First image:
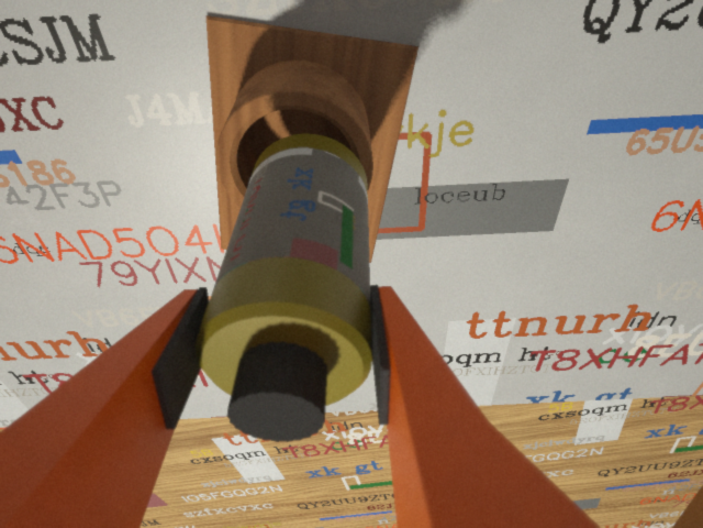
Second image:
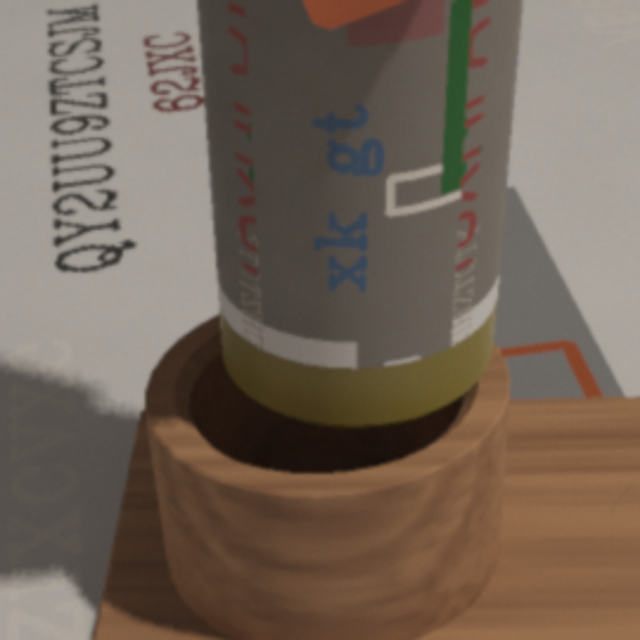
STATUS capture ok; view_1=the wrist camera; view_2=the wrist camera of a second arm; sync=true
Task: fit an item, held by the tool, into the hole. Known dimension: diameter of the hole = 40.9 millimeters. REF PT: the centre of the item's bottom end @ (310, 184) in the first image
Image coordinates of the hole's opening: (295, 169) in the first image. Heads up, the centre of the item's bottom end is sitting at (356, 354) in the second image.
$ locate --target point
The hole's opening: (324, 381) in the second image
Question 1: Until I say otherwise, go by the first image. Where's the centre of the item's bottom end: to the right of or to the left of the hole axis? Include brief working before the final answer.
Leading end at (310, 184), hole at (295, 169)
Gap along the axis ≈ 0.9 mm
Pushed straight in, it lands at (310, 182)
Its miss has a component of 16.5 px to the right
Scale that way ≈ 2.89 px/mm
Offset = 16.5 / 2.89 = 5.7 mm
=> right
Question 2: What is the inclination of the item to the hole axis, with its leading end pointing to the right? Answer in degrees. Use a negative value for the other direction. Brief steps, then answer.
Leading end at (310, 184)
50 mm back along its center line: (295, 284)
If it were straight, that would be at (302, 281)
The difference has a component of 5.8 px to the left
At about 3.75 px/mm, that's 5.8 / 3.75 = 1.5 mm
Its back end leans asin(1.5 / 50) = 2° that way, so its leading end points to the right
=> 2
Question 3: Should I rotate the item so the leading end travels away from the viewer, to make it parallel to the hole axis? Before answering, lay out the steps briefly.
Leading end at (310, 184)
50 mm back along its center line: (295, 284)
If it were straight, that would be at (302, 281)
The difference has a component of 4.0 px away from the viewer
At about 2.72 px/mm, that's 4.0 / 2.72 = 1.5 mm
Its back end leans asin(1.5 / 50) = 2° that way, so its leading end points toward the viewer
=> yes
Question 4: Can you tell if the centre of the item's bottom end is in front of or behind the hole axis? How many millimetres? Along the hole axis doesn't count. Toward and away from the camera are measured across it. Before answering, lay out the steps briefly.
The first image: leading end at (310, 184), hole at (295, 169)
The second image: leading end at (356, 354), hole at (324, 381)
Let g be the gap along the axis, d the offset away from the first image's camera, and s the offset to the right in the first image
s ≈ 5.7 mm
In the first image it looks 4.1 mm out along the axis: 0.49 g + 0.87 d - 0.03 s = 4.1
In the second image it looks 3.7 mm out along the axis: 0.83 g - 0.05 d + 0.55 s = 3.7
Solving: g = 0.9 mm, d = 4.4 mm
=> behind, 4.4 mm
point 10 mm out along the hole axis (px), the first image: (293, 184)
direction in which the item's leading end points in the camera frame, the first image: [0.01, -0.67, 0.74]
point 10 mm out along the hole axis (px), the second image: (322, 322)
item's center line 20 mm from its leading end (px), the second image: (357, 233)
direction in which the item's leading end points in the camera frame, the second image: [0.06, 0.68, 0.73]
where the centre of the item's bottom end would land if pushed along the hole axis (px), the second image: (356, 359)
